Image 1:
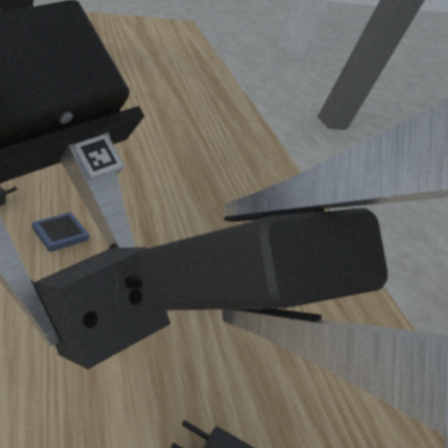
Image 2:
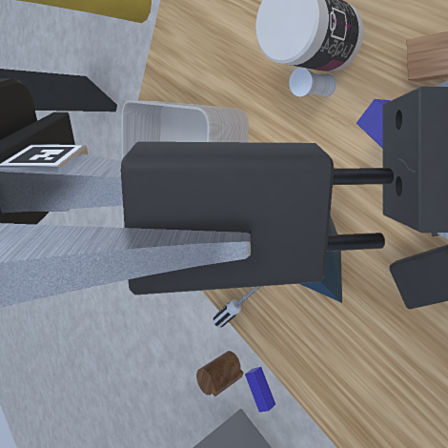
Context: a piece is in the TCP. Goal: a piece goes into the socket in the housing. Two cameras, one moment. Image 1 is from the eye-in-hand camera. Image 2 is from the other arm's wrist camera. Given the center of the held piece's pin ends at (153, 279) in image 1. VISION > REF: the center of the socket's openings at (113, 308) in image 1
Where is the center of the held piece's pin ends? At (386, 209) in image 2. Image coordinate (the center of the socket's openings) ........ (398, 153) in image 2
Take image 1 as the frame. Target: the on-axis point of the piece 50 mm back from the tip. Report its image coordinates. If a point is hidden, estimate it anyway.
(271, 262)
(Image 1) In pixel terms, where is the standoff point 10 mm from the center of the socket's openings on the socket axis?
(130, 311)
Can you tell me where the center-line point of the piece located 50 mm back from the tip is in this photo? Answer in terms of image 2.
(198, 214)
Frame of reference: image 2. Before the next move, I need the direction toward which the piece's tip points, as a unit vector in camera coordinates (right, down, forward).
[0.98, 0.00, 0.20]
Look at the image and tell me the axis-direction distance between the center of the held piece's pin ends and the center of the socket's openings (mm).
5.0 mm
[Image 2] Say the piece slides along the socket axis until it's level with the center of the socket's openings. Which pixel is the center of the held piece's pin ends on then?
(404, 208)
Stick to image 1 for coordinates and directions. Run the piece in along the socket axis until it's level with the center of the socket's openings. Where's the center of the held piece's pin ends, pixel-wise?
(145, 278)
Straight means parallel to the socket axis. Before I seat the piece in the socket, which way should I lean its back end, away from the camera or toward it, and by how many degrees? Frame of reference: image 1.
Away from the camera, by 4 degrees.
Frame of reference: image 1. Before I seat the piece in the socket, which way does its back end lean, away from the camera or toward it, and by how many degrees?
Toward the camera, by 4 degrees.
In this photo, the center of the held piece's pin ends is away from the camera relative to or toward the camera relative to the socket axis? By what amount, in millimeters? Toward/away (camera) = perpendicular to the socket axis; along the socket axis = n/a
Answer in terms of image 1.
Away, 11.1 mm
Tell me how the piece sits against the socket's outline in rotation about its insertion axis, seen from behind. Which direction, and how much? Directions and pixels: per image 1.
Clockwise, 16 degrees
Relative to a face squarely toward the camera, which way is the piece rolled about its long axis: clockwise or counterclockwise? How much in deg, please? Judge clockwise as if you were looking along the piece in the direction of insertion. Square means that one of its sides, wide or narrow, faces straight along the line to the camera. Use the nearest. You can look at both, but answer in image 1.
0°
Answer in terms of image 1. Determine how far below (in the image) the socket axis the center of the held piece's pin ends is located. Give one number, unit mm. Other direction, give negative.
-11.6
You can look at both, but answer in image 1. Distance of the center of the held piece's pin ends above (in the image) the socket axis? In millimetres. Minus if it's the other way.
11.6
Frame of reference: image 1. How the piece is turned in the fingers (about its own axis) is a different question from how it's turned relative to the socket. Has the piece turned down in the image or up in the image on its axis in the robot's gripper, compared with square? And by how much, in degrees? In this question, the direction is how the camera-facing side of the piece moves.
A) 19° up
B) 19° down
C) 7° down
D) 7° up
C
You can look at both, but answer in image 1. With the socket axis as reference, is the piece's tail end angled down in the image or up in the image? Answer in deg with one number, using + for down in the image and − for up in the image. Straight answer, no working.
-7
